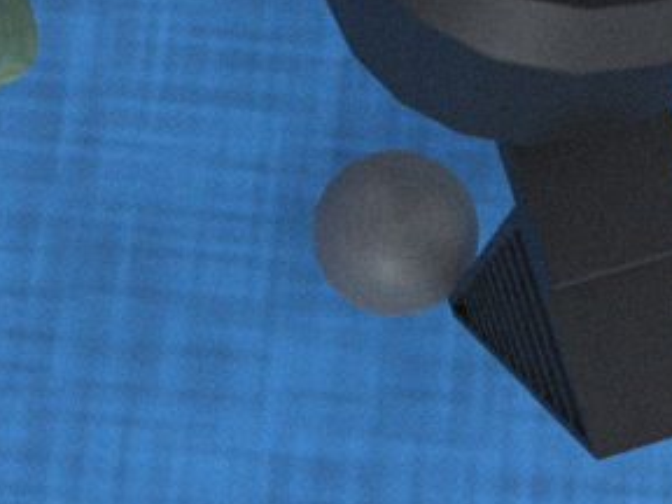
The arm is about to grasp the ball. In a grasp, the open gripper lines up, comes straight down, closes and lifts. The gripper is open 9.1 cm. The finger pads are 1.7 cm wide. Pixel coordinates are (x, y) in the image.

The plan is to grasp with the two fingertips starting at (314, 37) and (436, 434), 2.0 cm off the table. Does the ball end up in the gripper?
Yes
